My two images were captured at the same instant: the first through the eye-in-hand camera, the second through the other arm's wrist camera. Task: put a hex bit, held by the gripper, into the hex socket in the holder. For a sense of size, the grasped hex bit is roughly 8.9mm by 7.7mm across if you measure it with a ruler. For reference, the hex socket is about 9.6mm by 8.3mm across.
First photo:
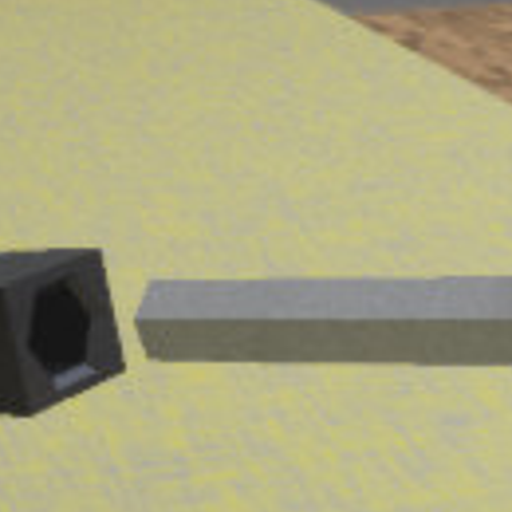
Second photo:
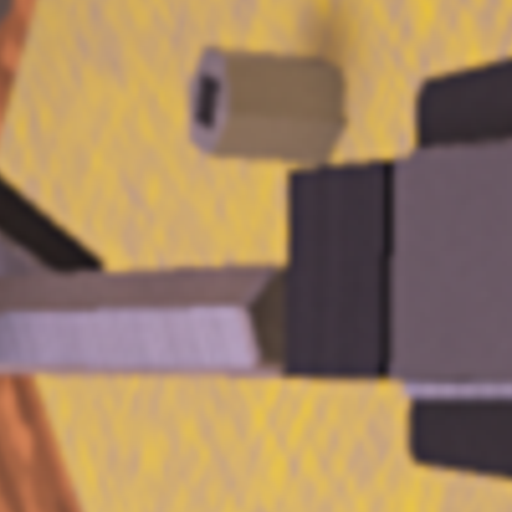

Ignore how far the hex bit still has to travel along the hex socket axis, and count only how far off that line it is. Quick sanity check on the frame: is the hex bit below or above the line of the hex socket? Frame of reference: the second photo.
Below
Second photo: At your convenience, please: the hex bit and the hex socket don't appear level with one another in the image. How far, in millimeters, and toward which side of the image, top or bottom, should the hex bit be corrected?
Toward the top, 2.9 mm
